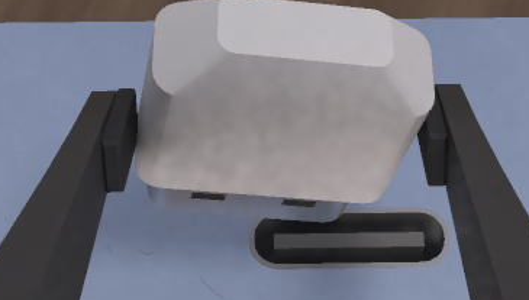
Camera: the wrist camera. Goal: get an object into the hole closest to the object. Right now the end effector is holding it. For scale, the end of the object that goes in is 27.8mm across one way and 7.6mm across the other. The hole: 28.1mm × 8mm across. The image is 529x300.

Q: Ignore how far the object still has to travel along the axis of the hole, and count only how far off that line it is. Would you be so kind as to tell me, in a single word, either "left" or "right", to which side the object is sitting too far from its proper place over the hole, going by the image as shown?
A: left

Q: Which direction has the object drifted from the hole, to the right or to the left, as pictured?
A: It has drifted to the left.

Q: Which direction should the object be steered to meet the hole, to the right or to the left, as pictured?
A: It should be steered to the right.

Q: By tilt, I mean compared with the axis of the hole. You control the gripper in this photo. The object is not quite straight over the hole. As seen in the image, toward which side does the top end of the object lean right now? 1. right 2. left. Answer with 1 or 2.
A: 1

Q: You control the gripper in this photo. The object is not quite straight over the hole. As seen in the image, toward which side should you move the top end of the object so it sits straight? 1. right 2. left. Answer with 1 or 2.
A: 2
